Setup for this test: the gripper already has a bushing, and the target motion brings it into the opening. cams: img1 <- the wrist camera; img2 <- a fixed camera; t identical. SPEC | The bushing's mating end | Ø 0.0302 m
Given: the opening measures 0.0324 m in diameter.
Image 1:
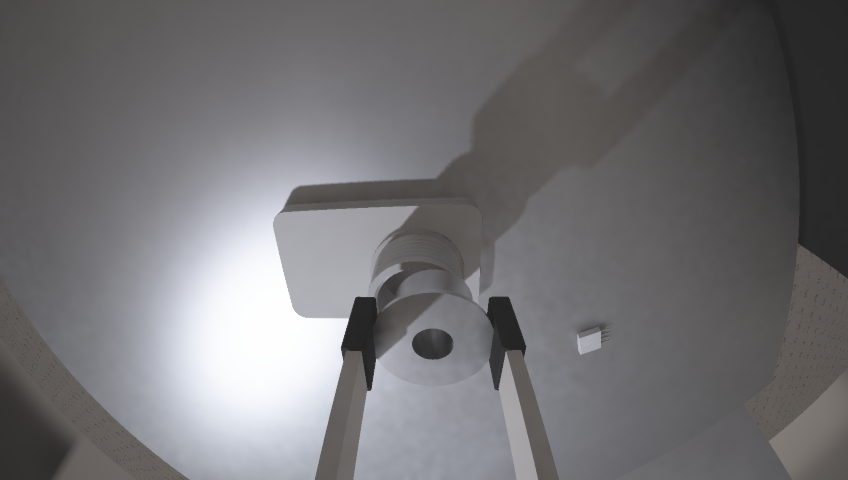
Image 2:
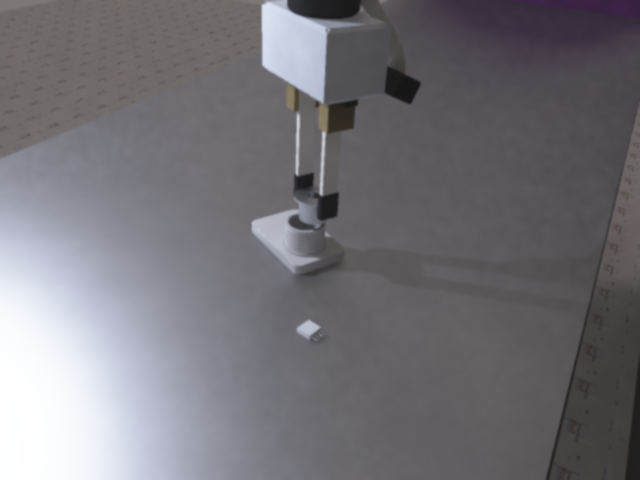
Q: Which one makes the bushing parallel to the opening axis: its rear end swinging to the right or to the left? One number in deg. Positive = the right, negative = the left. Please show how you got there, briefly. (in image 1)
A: Leading end at (433, 303)
20 mm back along its center line: (433, 336)
If it were straight, that would be at (434, 337)
The difference has a component of 1.9 px to the left
At about 2.97 px/mm, that's 1.9 / 2.97 = 0.6 mm
Its rear end leans asin(0.6 / 20) = 2° that way, so its leading end points to the right
So: 2

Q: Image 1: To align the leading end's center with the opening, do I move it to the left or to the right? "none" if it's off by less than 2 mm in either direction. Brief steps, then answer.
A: Leading end at (433, 303), opening at (416, 305)
Gap along the axis ≈ 7.1 mm
Pushed straight in, it lands at (433, 293)
Its miss has a component of 17.3 px to the right
Scale that way ≈ 2.47 px/mm
Offset = 17.3 / 2.47 = 7.0 mm
So: Left

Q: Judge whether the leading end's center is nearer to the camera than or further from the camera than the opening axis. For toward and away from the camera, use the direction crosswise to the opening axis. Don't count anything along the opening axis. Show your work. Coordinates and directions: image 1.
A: Image 1: leading end at (433, 303), opening at (416, 305)
Image 2: leading end at (314, 217), opening at (305, 221)
Let g be the gap along the axis, d the offset away from image 1's camera, and s the offset to the right in image 1
s ≈ 7.0 mm
In image 1 it looks -0.8 mm out along the axis: 0.58 g + 0.82 d - 0.03 s = -0.8
In image 2 it looks 4.5 mm out along the axis: 0.86 g - 0.26 d - 0.44 s = 4.5
Solving: g = 7.1 mm, d = -5.7 mm
So: Nearer
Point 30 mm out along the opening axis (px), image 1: (414, 355)
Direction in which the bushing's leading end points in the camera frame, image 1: [0.03, -0.42, 0.91]
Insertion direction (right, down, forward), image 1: [0.00, -0.44, 0.90]
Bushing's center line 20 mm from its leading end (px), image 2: (314, 199)
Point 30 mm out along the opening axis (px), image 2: (306, 195)
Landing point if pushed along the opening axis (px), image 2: (313, 223)

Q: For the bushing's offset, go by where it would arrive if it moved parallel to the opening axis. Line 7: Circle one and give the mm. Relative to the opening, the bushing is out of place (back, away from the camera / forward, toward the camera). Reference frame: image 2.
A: Forward, toward the camera, 3.0 mm

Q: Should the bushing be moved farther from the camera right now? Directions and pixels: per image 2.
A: Yes

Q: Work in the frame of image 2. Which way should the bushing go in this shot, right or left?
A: It should go left.

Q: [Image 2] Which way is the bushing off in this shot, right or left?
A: It's off to the right.
